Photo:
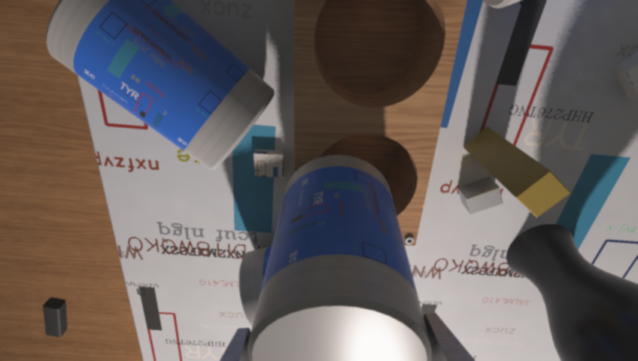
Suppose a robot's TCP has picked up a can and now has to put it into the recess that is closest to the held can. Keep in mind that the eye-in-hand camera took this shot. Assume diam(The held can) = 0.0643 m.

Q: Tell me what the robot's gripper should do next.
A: Swing the can's tail end 4° right and 2° toward the camera, pivoting on its leading end. Shift the can 17.8 mm right and 2.2 mm toward the camera. Then slide it straight in.
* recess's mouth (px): (363, 184)
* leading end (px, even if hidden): (337, 200)
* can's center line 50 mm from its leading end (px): (337, 259)
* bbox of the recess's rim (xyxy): [310, 133, 417, 228]
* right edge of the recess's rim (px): (417, 174)
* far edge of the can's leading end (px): (345, 238)
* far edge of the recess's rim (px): (370, 227)
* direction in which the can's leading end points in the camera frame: [0.04, -0.51, 0.86]
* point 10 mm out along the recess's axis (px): (365, 192)
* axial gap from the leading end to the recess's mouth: 10.4 mm
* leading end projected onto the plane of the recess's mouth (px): (336, 192)
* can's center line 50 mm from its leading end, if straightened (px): (343, 255)
